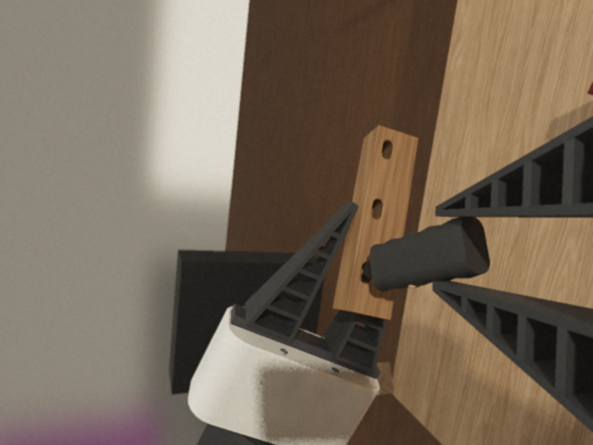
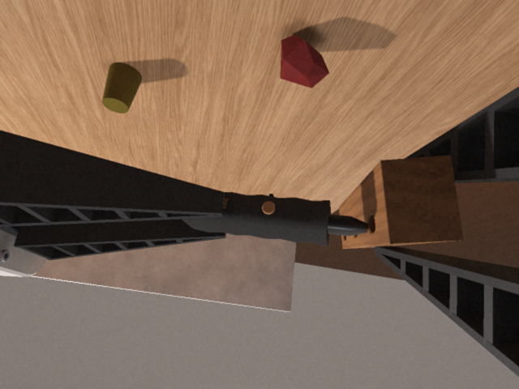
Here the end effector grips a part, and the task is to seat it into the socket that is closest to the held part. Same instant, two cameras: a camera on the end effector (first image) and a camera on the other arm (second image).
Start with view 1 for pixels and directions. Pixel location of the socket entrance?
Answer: [366, 272]

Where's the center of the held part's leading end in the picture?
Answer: [365, 271]

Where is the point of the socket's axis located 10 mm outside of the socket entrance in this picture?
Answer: [375, 272]

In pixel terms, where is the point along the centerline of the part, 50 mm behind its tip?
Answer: [436, 254]

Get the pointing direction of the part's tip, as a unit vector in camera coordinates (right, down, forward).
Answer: [-0.43, 0.25, 0.87]

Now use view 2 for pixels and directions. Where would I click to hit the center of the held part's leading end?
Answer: [367, 228]

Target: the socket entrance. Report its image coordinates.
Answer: [371, 223]

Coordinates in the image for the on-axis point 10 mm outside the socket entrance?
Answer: [342, 225]

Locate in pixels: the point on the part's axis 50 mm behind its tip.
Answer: [236, 214]

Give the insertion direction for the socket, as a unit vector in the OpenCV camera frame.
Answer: [0.99, -0.06, -0.10]

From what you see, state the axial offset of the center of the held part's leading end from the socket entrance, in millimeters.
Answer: 1.3 mm

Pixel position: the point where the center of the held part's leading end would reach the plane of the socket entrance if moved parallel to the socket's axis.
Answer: [371, 227]

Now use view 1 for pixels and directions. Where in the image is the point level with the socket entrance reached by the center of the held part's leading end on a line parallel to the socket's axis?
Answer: [364, 271]

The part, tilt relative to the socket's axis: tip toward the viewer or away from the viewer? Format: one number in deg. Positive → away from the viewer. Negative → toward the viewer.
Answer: -12

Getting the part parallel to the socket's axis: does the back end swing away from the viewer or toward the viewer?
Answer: toward

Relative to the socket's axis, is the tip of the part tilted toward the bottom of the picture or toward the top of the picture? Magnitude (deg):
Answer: down, 5°

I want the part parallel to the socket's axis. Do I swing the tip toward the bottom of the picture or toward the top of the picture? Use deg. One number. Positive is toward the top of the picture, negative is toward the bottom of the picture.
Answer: 5

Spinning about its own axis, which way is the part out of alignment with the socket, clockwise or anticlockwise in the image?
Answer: It's out anticlockwise.

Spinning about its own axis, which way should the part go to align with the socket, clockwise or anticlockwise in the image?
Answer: It should go clockwise.

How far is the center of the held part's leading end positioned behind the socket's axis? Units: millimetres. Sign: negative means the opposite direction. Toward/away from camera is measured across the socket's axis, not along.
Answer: -1.2

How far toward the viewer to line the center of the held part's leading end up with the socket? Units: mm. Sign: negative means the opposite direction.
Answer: -1.2
